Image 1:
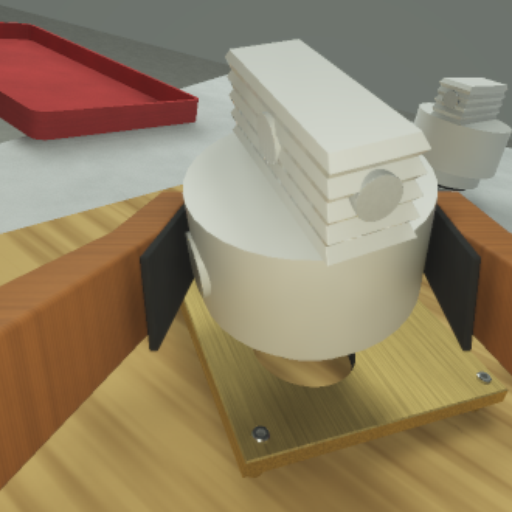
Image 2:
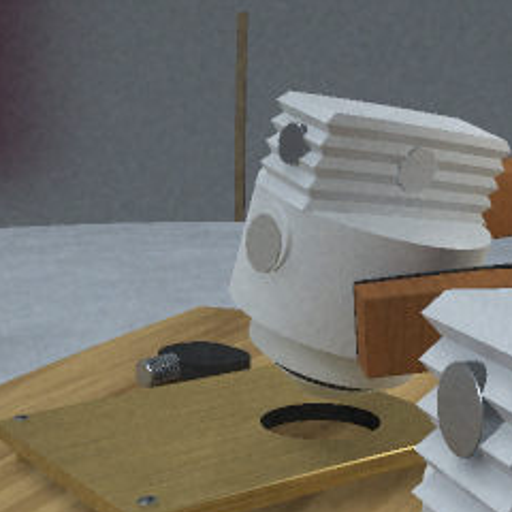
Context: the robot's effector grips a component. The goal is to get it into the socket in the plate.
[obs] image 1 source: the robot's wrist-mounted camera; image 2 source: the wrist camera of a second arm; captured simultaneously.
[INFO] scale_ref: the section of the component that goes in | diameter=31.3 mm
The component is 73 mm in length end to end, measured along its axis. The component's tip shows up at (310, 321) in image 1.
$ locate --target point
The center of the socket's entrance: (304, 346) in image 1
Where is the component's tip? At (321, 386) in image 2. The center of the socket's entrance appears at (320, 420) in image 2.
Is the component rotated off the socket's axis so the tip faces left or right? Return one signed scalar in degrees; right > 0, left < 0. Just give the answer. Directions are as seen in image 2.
-13.8
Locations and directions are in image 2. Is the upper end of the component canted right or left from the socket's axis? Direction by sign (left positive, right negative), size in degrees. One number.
-13.8
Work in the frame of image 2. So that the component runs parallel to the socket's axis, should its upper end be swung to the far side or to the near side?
far side
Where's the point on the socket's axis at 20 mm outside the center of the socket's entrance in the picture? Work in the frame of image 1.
(318, 291)
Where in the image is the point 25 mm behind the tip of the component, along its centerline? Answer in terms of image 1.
(310, 258)
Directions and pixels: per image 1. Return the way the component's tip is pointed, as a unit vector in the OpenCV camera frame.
[0.00, 0.81, 0.59]
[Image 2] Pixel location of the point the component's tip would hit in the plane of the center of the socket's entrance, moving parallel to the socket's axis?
(320, 420)
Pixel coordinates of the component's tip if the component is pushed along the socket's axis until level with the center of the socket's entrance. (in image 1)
(304, 346)
